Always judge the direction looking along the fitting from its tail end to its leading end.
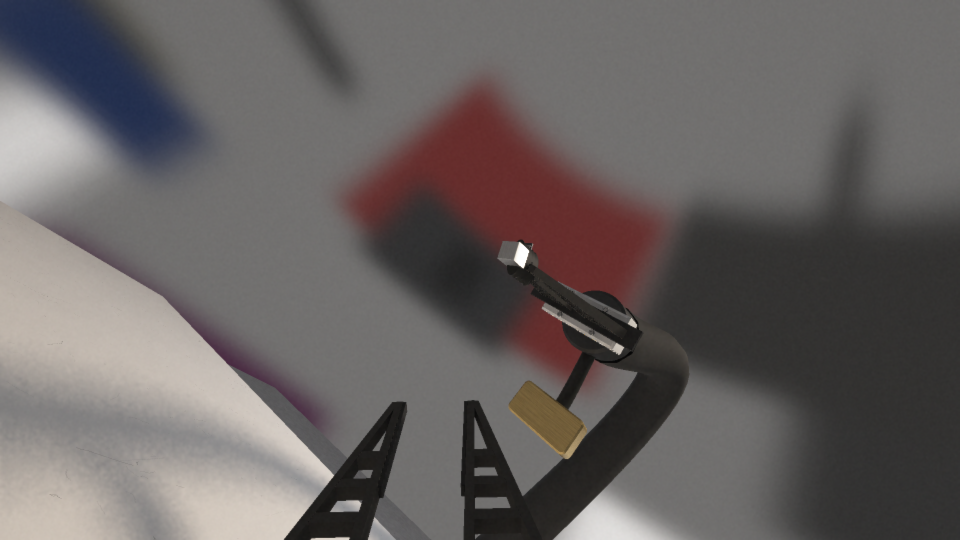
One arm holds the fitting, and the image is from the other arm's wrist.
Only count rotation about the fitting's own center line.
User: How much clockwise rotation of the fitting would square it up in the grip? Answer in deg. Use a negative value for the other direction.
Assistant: -17

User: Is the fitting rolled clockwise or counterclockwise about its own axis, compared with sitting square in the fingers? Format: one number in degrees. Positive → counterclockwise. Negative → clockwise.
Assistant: -17
